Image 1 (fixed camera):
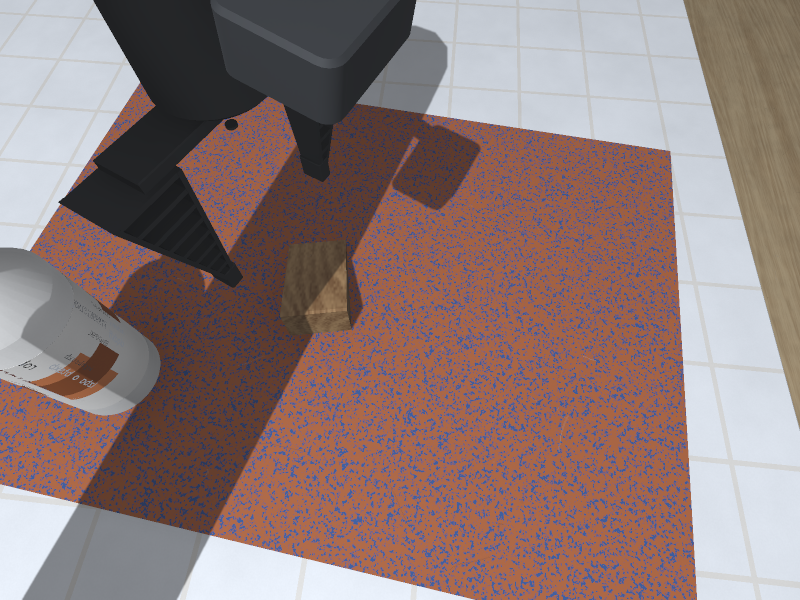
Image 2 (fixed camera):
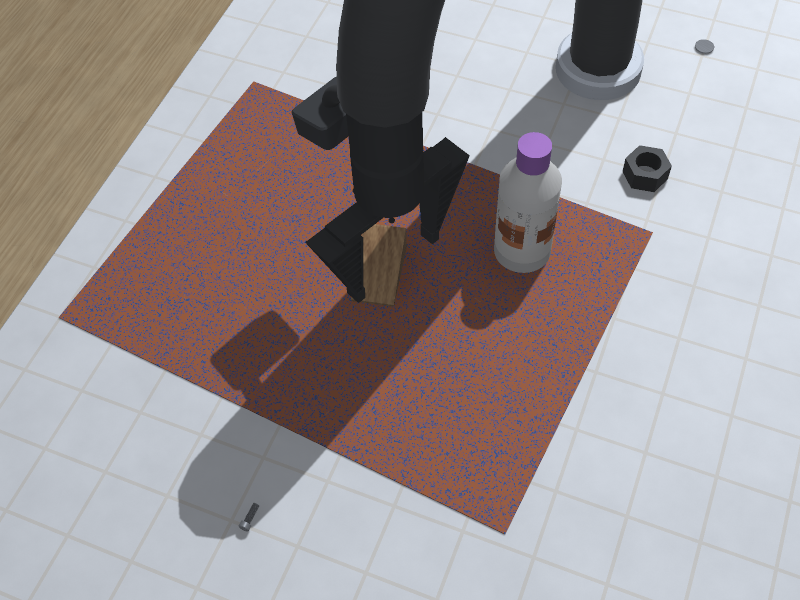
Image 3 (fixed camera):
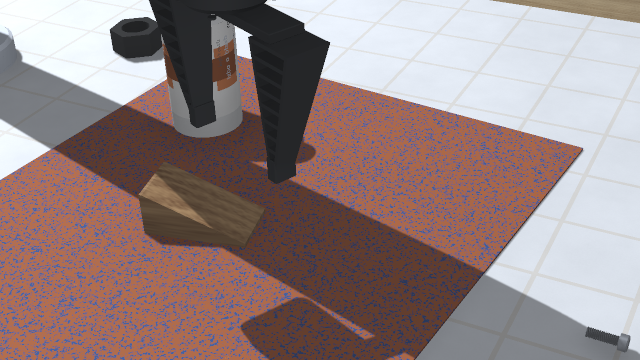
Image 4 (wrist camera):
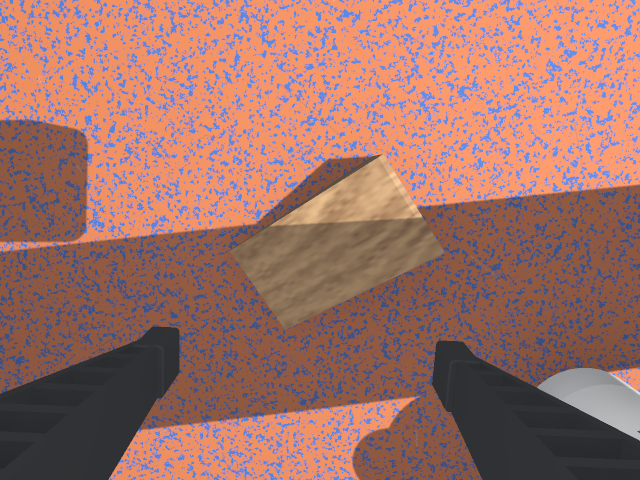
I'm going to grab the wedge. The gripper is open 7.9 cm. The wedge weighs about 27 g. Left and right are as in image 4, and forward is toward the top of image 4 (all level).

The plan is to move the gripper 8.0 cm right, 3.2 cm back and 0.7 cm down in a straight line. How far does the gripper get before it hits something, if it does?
About 4.3 cm
